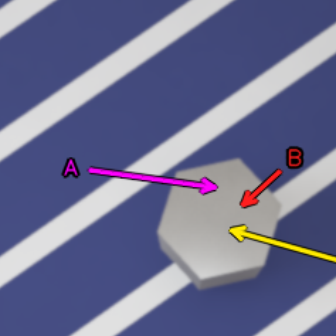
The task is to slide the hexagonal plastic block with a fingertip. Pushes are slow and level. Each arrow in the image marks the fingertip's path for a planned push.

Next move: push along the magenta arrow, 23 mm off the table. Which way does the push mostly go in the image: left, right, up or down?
right

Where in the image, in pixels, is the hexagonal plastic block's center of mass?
[218, 227]

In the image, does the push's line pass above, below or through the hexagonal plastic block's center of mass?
Above it

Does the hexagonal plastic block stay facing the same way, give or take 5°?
No.
